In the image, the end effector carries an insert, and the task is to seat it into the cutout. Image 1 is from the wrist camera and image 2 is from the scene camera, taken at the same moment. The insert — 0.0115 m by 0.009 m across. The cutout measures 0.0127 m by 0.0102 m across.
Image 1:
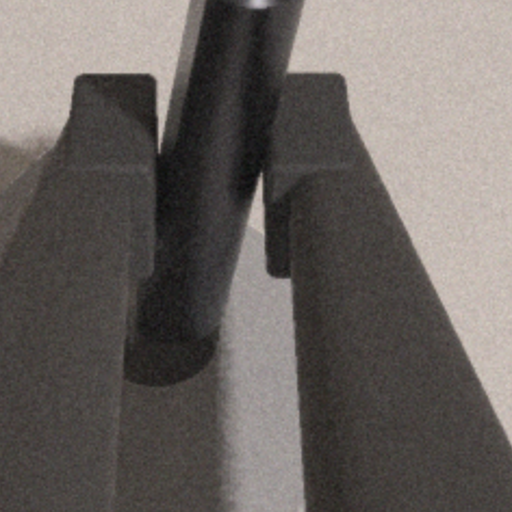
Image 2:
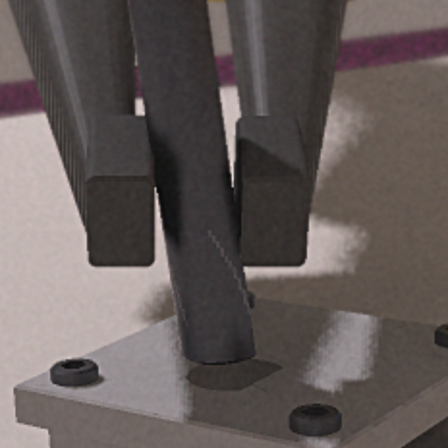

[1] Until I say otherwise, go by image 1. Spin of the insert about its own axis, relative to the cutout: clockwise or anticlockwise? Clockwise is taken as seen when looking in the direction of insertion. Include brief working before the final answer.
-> Across its bottom, its midline runs from (129, 294) to (208, 301)
Matched to the cutout, that would run from (138, 275) to (199, 321)
So it's rolled about 38° anticlockwise
Final answer: anticlockwise

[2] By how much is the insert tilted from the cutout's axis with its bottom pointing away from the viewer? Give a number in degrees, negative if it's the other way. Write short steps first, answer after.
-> Bottom at (169, 298)
30 mm back along its center line: (214, 96)
If it were straight, that would be at (182, 103)
The difference has a component of 9.1 px away from the viewer
At about 8.58 px/mm, that's 9.1 / 8.58 = 1.1 mm
Its upper end leans asin(1.1 / 30) = 2° that way, so its bottom points toward the viewer
Final answer: -2

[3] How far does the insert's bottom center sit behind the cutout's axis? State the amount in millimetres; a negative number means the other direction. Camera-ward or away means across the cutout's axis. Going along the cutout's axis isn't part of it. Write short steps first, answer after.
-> Image 1: bottom at (169, 298), cutout at (156, 330)
Image 2: bottom at (227, 349), cutout at (236, 374)
Let g be the gap along the axis, d the offset away from image 1's camera, and s the offset to the right in image 1
s ≈ 1.0 mm
In image 1 it looks 3.2 mm out along the axis: 0.55 g + 0.84 d = 3.2
In image 2 it looks 3.2 mm out along the axis: 0.95 g - 0.32 d - 0.01 s = 3.2
Solving: g = 3.8 mm, d = 1.3 mm
Final answer: 1.3

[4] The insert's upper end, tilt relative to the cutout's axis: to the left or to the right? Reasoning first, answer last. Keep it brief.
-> Bottom at (169, 298)
30 mm back along its center line: (214, 96)
If it were straight, that would be at (182, 103)
The difference has a component of 31.7 px to the right
At about 11.15 px/mm, that's 31.7 / 11.15 = 2.8 mm
Its upper end leans asin(2.8 / 30) = 5° that way, so its bottom points to the left
Final answer: right

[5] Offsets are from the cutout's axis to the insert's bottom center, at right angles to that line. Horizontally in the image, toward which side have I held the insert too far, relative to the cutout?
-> The right.
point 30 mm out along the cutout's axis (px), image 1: (168, 141)
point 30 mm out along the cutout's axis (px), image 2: (227, 139)
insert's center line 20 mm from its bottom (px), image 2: (205, 195)
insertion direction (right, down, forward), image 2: [0.03, 0.95, 0.32]
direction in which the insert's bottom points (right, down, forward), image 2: [0.12, 0.93, 0.35]
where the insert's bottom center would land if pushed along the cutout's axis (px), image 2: (228, 378)
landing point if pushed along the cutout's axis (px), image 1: (167, 319)
